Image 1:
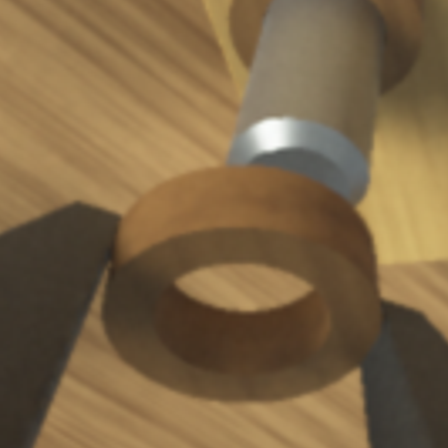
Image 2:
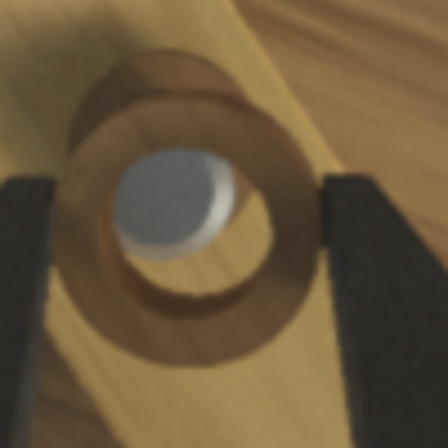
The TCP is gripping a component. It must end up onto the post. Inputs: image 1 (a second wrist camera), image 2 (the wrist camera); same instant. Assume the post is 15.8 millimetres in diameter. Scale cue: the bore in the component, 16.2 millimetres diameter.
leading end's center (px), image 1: (244, 257)
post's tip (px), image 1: (295, 187)
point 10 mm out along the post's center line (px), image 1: (281, 257)
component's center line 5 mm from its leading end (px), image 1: (242, 298)
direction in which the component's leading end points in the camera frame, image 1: [0.01, -0.61, 0.79]
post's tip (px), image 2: (160, 193)
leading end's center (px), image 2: (194, 214)
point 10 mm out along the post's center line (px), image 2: (158, 212)
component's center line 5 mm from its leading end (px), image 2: (187, 227)
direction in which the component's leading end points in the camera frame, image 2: [0.13, -0.04, 0.99]
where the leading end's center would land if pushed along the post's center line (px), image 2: (193, 192)
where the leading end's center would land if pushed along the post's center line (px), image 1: (263, 177)
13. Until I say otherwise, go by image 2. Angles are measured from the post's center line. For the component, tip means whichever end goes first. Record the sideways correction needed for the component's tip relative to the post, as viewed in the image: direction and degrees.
Left, 7°
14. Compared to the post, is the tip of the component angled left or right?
Right.
